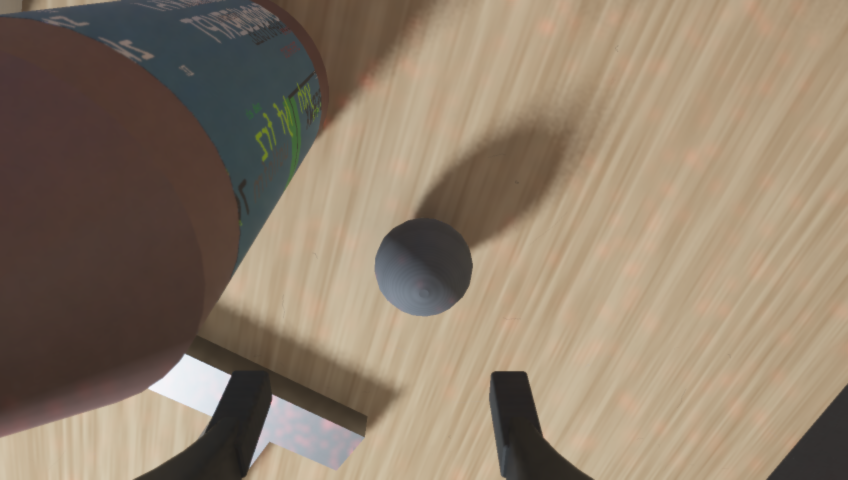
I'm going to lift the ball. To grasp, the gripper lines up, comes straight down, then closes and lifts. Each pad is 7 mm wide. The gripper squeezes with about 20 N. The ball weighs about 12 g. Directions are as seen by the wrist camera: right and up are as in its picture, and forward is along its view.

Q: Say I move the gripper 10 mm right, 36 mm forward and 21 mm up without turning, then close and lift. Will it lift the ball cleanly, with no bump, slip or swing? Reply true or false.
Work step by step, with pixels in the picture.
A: Open fingertips: (334, 290) and (507, 290)
Their height above the table: 31 mm
Way in: clear.
The fingers overlap it by 2 mm from their tips.
They meet a corner or a slope.
That's too steep for friction to hold.
Answer: false

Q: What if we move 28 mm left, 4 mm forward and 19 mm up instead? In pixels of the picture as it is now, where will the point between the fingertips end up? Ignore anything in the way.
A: (275, 309)

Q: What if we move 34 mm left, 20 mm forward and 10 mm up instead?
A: (270, 331)

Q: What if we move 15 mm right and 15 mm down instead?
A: (440, 446)
